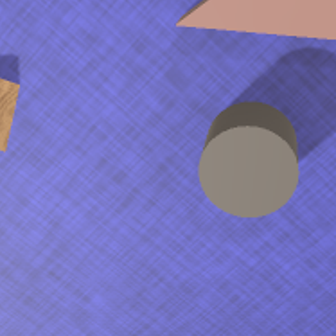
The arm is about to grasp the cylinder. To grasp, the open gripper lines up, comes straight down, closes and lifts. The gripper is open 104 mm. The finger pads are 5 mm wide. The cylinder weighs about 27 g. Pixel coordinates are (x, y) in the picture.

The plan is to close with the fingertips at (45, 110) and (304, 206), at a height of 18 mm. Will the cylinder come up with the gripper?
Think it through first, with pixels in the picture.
Way in: clear.
The fingers overlap it by 10 mm from their tips.
They meet a corner or a slope.
That's too steep for friction to hold.
Answer: No
